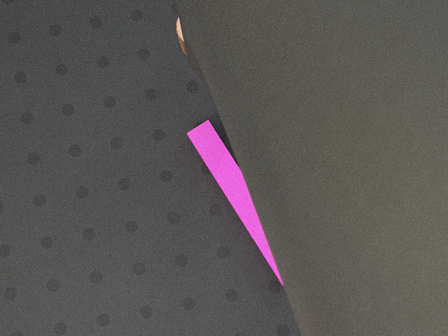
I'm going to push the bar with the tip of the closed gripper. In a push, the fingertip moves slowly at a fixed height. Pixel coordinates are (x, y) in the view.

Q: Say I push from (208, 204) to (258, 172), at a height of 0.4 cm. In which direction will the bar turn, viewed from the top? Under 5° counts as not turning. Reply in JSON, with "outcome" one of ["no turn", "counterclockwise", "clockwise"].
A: {"outcome": "clockwise"}
